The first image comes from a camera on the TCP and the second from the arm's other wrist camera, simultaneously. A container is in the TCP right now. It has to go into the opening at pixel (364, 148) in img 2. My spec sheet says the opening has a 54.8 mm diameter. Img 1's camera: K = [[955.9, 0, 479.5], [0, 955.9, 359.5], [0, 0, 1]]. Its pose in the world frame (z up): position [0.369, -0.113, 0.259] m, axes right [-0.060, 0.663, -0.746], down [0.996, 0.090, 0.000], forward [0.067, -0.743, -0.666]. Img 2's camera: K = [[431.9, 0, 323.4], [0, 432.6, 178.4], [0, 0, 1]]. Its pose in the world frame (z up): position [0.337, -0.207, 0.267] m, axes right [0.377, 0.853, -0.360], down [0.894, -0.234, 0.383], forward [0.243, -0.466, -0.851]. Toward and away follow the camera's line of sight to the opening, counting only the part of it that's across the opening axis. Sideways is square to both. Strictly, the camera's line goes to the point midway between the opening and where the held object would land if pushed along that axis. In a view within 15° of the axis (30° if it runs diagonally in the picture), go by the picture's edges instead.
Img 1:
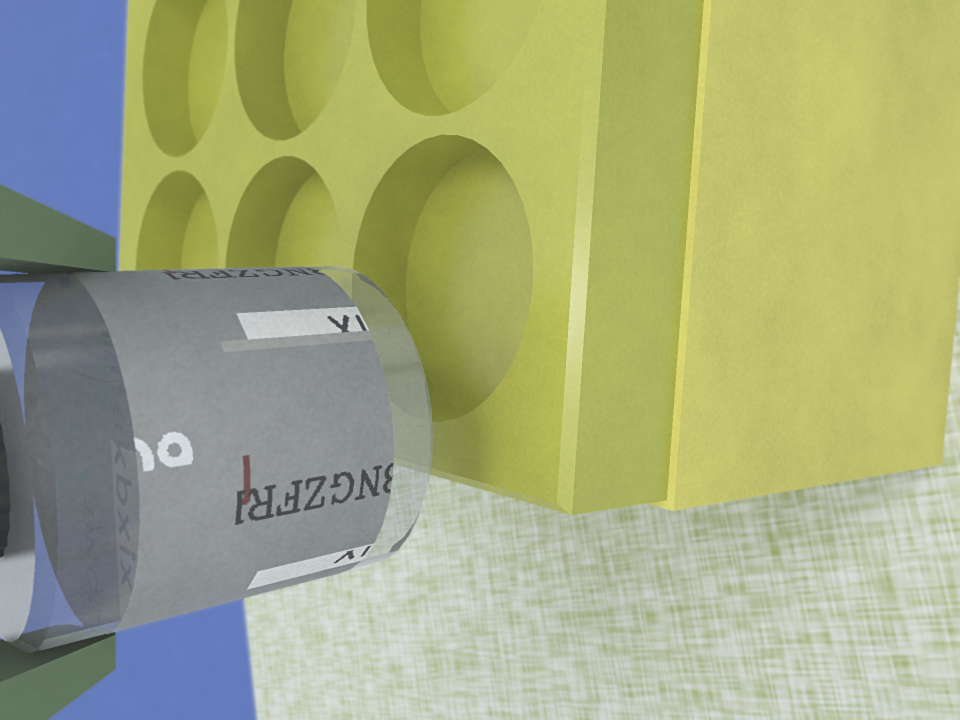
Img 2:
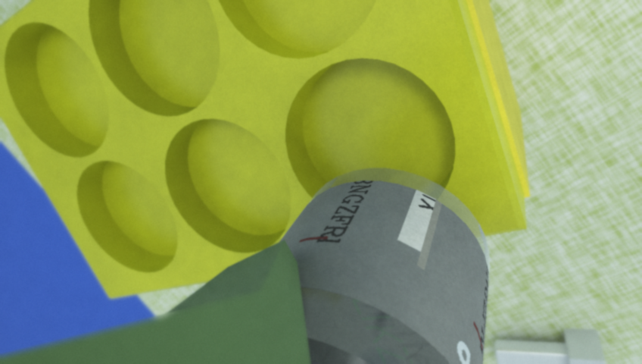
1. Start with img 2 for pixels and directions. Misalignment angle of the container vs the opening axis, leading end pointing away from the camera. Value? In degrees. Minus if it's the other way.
-4.9
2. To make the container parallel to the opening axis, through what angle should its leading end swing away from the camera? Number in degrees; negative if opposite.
4.9
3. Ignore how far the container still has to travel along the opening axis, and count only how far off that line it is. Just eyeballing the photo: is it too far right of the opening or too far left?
It's too far right.
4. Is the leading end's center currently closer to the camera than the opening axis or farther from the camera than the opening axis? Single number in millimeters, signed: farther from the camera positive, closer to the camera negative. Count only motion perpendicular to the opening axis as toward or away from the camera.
12.6
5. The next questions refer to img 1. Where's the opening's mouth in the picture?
(432, 279)
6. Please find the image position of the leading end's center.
(351, 414)
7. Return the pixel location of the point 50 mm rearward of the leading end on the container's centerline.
(51, 456)
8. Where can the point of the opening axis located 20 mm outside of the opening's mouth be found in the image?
(345, 272)
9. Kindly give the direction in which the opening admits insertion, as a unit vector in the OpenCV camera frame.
[0.75, 0.00, 0.67]
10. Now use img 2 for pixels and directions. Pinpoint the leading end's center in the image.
(391, 247)
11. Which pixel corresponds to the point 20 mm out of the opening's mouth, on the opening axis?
(344, 171)
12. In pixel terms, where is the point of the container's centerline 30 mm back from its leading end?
(360, 327)
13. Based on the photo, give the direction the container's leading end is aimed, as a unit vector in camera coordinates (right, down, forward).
[0.36, -0.47, 0.81]
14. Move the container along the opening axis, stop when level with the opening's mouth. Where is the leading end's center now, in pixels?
(405, 214)
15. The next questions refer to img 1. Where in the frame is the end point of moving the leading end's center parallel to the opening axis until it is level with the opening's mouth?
(441, 410)
